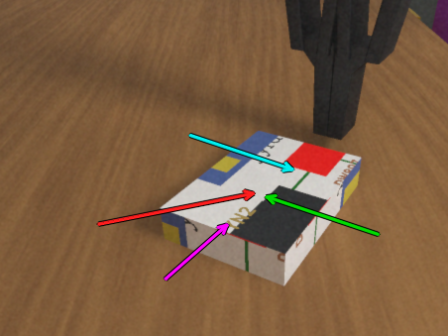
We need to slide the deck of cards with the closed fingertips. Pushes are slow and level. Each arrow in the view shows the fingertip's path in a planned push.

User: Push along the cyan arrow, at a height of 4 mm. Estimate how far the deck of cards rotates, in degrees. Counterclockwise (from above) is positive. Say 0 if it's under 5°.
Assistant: -29
